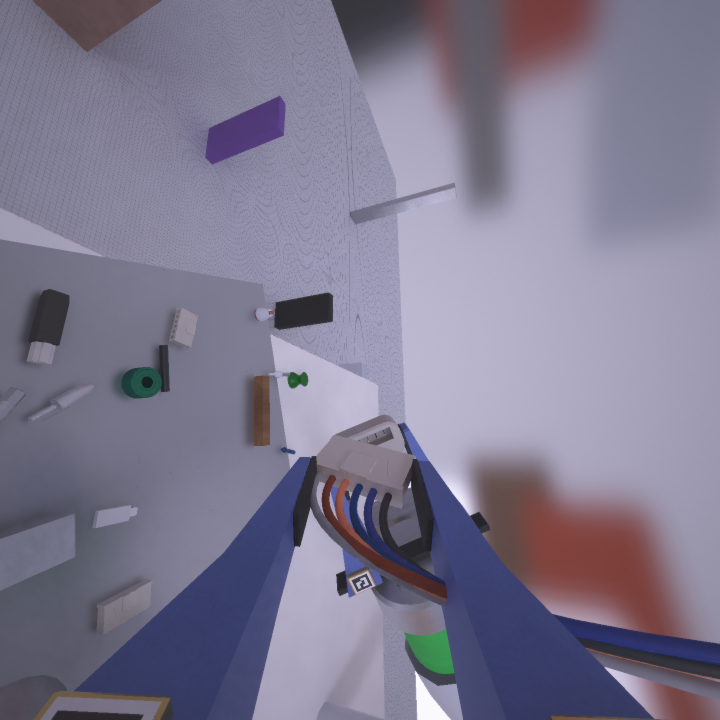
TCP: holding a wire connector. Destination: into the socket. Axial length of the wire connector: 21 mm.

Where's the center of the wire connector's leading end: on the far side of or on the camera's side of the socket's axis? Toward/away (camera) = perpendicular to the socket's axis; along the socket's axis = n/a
camera's side
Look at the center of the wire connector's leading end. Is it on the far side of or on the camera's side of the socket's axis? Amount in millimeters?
camera's side, 26.3 mm
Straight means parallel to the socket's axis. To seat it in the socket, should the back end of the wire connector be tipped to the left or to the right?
right
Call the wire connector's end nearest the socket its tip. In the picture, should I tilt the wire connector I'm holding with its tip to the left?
Yes
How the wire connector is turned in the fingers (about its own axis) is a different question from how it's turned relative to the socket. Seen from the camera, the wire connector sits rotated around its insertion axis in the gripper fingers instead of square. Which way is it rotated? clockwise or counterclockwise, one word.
counterclockwise
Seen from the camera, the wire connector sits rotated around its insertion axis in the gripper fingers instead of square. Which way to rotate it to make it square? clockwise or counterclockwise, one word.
clockwise
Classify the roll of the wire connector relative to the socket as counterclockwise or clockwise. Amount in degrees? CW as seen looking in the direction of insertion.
clockwise, 22°
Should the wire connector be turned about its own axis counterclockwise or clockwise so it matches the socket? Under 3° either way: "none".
counterclockwise
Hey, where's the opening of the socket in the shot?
(364, 443)
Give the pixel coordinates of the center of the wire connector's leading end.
(373, 452)
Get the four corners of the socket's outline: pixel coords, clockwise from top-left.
(335, 449), (389, 426), (394, 438), (340, 460)
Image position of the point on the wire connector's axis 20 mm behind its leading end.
(354, 481)
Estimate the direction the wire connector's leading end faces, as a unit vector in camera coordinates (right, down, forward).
[0.41, -0.35, 0.84]
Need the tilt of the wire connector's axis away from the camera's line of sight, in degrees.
43°
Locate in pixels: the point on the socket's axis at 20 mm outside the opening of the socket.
(368, 457)
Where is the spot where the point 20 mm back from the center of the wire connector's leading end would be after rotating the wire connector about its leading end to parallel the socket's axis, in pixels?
(380, 474)
